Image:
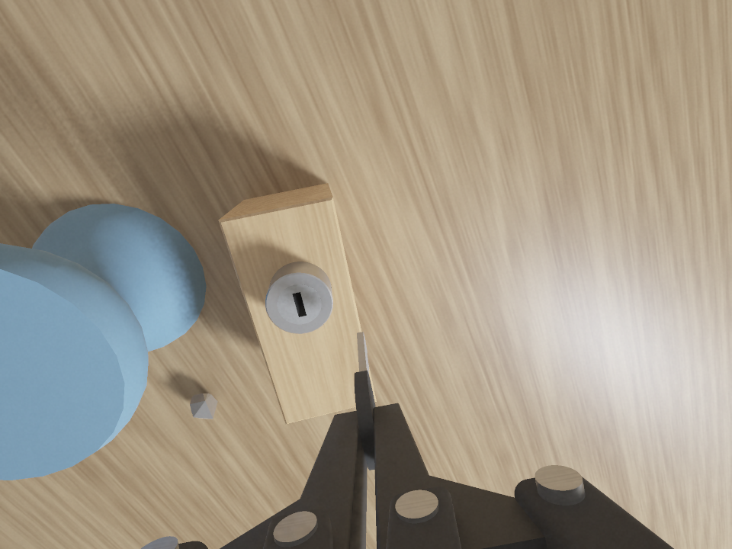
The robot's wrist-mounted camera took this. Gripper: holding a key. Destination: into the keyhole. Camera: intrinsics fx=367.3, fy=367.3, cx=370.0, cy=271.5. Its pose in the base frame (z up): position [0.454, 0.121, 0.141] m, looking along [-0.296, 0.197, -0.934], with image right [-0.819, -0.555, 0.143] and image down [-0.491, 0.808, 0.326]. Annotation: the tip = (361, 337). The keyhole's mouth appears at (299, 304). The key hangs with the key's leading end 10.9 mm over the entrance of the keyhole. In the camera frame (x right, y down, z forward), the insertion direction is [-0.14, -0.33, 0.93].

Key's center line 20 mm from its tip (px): (365, 381)
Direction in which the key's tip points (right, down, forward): [-0.07, -0.37, 0.93]
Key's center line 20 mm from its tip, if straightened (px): (371, 378)
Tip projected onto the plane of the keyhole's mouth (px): (357, 321)
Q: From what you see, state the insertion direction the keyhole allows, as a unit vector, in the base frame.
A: [0.00, 0.00, -1.00]
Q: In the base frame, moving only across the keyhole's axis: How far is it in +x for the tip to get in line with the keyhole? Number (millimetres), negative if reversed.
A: 18.9
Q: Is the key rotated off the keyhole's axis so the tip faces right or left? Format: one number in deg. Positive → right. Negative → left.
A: 4
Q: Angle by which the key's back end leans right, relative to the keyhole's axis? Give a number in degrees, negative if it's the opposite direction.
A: -4
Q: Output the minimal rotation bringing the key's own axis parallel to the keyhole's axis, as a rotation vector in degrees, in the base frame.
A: [4, -2, 0]
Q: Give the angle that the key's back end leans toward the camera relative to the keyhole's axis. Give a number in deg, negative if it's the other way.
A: -2
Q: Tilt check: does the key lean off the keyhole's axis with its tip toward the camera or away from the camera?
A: Toward
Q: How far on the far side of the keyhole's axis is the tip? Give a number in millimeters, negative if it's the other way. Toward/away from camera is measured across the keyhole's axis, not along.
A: 7.8
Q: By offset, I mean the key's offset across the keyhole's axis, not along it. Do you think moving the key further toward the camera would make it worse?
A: No
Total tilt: 5°
